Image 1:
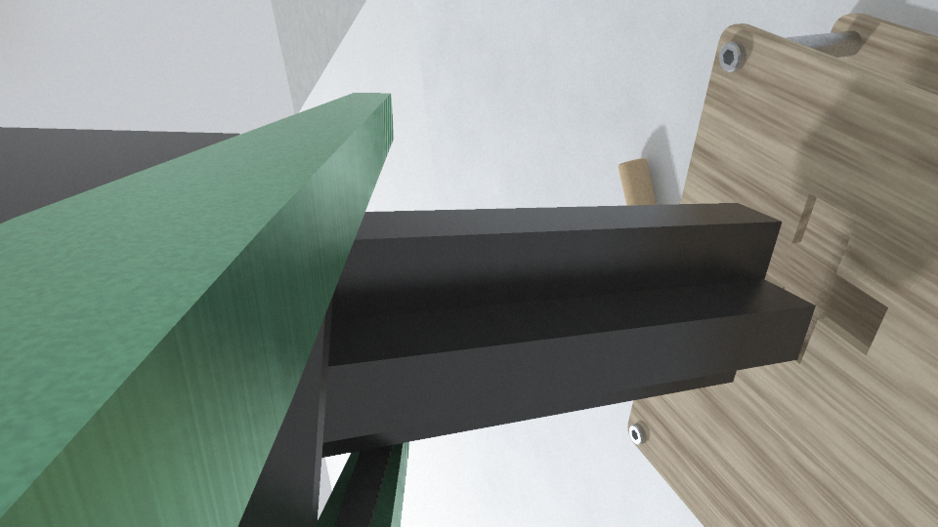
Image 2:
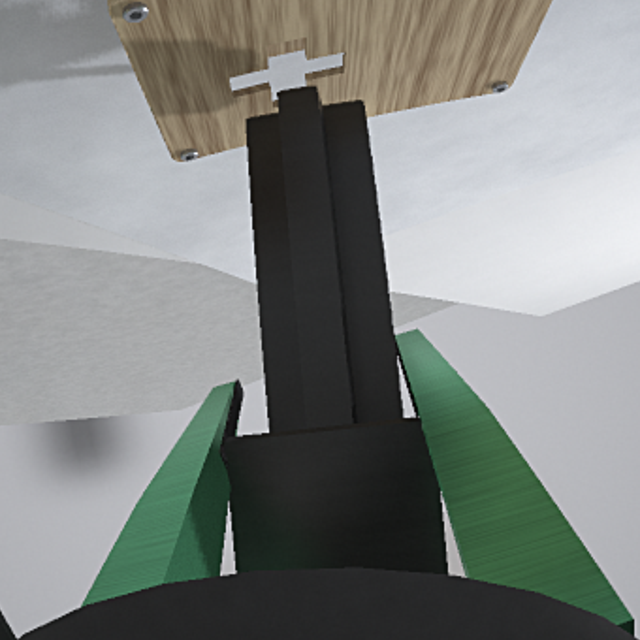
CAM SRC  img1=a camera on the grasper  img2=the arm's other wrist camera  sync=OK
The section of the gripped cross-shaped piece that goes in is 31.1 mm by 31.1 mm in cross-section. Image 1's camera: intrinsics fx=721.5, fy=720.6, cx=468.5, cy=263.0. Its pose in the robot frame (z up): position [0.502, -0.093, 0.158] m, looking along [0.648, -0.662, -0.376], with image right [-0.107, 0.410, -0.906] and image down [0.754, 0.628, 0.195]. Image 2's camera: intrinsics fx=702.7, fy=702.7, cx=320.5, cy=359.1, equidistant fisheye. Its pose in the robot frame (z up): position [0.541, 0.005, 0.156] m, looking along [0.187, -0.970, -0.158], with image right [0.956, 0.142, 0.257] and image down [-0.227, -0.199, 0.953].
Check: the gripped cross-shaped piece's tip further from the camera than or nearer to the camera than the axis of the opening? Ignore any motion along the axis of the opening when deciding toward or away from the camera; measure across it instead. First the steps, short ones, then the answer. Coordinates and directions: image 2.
Image 2: leading end at (306, 114), opening at (288, 74)
Image 1: leading end at (740, 293), opening at (804, 281)
Let g be the gap along the axis, d the offset away from image 2's camera, and s the offset to the right in image 2
s ≈ 1.5 mm
In image 2 it looks 11.6 mm out along the axis: 0.85 g + 0.53 d = 11.6
In image 1 it looks -1.2 mm across the axis (down is positive): -0.62 d + 0.78 s = -1.2
Solving: g = 11.3 mm, d = 3.8 mm
Answer: further
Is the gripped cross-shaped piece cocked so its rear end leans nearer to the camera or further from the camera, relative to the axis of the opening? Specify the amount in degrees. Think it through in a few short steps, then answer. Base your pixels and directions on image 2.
If it were straight, the gripped cross-shaped piece would be seen about 61° from end-on
It's seen about 60° from end-on
Its rear end leans 61 - 60 = 1° nearer to the camera, so its leading end points further from the camera
Answer: nearer, 1°
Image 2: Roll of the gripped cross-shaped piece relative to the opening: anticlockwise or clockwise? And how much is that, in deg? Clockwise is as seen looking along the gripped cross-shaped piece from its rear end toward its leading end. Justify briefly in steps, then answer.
Across its leading end, its midline runs from (253, 123) to (360, 106)
Matched to the opening, that would run from (252, 119) to (360, 110)
So it's rolled about 9° anticlockwise
Answer: anticlockwise, 9°
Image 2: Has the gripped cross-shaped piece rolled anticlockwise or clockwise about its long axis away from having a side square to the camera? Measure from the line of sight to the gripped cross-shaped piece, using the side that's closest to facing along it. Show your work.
Across its leading end, its midline runs from (253, 123) to (360, 106)
Square to the camera, that would run from (252, 120) to (360, 109)
So it's rolled about 6° anticlockwise
Answer: anticlockwise
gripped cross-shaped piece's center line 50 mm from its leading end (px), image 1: (501, 318)
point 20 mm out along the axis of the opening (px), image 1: (719, 305)
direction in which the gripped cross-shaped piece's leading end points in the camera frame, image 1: [0.88, -0.06, 0.46]
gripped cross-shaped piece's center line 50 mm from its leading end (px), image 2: (325, 295)
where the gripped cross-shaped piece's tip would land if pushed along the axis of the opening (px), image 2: (296, 80)
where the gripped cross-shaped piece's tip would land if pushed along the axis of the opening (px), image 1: (786, 280)
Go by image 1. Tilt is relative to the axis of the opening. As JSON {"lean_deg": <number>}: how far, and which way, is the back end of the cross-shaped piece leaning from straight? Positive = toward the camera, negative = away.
{"lean_deg": 7}
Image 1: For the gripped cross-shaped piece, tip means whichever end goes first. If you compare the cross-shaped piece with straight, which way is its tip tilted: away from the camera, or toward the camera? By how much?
Away from the camera, 7 degrees
